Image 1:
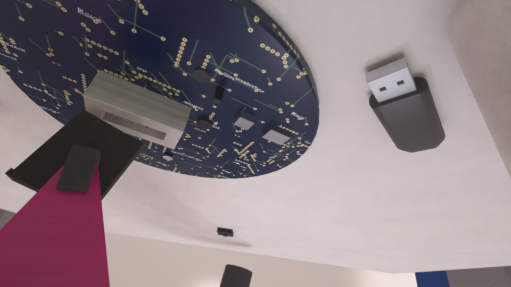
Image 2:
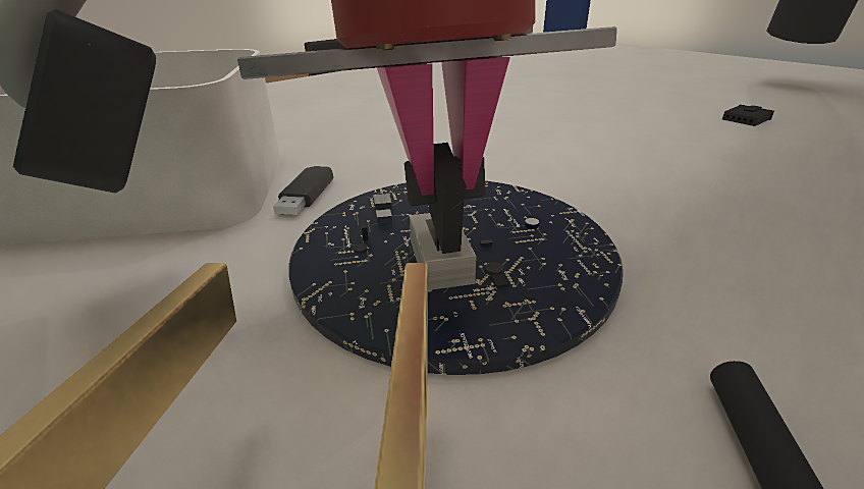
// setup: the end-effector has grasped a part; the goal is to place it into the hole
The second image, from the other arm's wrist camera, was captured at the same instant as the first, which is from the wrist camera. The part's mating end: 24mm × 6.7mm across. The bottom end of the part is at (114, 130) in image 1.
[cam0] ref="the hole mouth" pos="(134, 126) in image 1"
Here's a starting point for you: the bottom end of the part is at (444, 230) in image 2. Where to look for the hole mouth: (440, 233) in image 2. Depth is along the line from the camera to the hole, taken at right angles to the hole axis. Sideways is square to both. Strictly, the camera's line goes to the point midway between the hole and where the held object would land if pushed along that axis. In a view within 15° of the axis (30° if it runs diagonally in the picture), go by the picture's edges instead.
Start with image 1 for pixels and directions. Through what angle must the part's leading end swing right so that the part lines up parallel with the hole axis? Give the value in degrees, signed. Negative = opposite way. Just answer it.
-13

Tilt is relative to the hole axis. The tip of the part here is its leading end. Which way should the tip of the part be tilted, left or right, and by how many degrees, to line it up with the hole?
Left, 13 degrees

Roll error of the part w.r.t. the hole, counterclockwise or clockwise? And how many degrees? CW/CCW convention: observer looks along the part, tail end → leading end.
0°
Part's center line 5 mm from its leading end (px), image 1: (105, 139)
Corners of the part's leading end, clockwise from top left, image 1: (83, 108), (143, 143), (141, 149), (84, 117)
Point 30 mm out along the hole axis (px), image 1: (100, 197)
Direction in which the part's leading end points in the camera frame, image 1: [0.31, -0.74, 0.60]
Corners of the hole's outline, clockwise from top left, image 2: (425, 219), (442, 217), (456, 248), (437, 251)
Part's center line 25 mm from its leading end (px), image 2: (445, 176)
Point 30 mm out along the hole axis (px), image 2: (439, 160)
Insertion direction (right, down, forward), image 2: [0.02, 0.85, 0.52]
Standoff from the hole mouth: 5 mm
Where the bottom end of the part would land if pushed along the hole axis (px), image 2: (444, 240)
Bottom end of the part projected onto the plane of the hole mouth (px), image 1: (119, 121)

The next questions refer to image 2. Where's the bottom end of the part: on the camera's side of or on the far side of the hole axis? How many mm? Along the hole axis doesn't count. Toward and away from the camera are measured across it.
Camera's side, 6 mm

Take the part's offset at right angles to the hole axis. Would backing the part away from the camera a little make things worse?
No
